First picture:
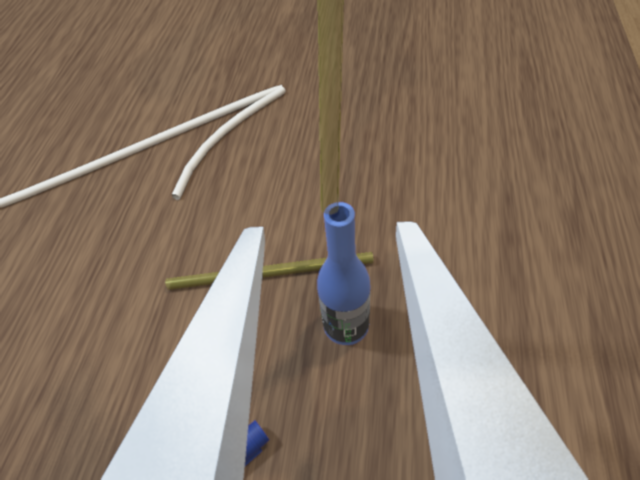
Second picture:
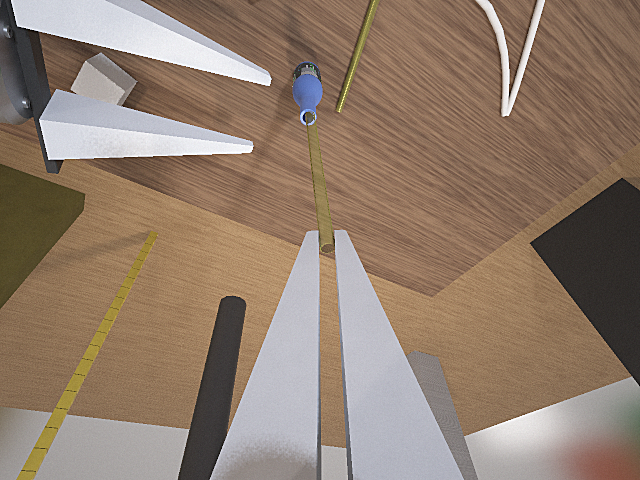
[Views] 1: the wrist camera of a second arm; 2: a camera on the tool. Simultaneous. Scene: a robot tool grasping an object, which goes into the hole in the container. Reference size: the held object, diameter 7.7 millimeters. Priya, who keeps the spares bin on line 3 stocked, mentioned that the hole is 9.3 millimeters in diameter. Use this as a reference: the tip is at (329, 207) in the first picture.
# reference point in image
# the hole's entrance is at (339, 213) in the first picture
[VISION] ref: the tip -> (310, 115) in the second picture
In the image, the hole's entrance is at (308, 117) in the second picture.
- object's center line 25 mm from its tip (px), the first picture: (329, 164)
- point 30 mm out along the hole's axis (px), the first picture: (336, 166)
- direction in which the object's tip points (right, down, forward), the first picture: [0.01, 0.64, 0.77]
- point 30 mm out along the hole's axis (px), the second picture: (308, 133)
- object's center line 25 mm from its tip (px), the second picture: (312, 130)
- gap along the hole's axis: 4 mm
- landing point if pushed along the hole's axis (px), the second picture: (309, 113)
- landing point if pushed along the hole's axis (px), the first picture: (330, 214)

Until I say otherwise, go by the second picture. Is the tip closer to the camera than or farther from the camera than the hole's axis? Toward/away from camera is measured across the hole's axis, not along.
closer

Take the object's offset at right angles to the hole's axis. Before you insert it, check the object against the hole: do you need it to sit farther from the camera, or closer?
Farther

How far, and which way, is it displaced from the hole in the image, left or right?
2 mm right

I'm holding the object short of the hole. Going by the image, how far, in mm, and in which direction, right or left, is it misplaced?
2 mm, right

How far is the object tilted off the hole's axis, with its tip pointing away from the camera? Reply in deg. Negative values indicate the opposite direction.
-5

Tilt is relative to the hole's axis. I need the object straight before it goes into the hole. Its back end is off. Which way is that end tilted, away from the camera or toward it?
Away from the camera.

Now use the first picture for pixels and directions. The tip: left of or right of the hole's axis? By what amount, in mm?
4 mm left

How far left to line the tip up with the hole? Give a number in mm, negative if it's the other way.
-4
